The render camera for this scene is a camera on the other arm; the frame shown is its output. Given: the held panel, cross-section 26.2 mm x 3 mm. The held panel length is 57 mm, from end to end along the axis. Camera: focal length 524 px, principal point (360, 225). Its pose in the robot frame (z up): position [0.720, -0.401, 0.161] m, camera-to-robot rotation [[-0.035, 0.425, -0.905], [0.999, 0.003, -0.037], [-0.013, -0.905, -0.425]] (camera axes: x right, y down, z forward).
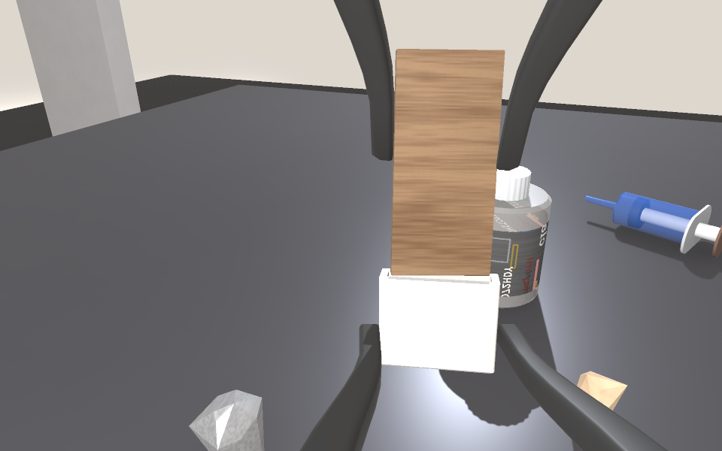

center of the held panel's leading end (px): (439, 274)
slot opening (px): (438, 276)
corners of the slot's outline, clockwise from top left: (388, 270), (490, 276), (492, 281), (387, 276)
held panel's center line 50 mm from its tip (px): (448, 80)
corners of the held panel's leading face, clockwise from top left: (390, 272), (487, 272), (489, 275), (391, 275)
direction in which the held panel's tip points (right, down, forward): [-0.01, 0.98, 0.22]
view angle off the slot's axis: 69 degrees
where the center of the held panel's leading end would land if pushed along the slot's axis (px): (439, 275)
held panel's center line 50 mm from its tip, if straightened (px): (446, 80)

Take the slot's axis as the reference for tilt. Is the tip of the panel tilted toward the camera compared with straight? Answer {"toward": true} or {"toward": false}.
{"toward": true}

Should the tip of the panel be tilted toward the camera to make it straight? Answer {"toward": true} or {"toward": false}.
{"toward": false}

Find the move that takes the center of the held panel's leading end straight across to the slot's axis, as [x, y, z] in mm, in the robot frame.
[0.4, -0.3, 0.1]

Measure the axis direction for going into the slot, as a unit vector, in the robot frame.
[0.17, 0.00, -0.99]

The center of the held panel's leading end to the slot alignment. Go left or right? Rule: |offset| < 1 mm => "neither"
neither

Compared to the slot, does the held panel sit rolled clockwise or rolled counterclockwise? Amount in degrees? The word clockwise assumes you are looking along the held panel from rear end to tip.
counterclockwise, 11 degrees

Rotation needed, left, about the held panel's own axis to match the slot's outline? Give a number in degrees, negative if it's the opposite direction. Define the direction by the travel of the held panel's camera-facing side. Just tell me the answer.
11

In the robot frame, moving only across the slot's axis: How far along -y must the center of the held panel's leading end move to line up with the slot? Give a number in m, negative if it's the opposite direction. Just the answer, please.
0.0003

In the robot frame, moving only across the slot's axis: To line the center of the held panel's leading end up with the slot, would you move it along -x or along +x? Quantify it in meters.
+x, 0.0004 m

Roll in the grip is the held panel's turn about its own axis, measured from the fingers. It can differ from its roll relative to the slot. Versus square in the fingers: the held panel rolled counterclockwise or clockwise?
counterclockwise
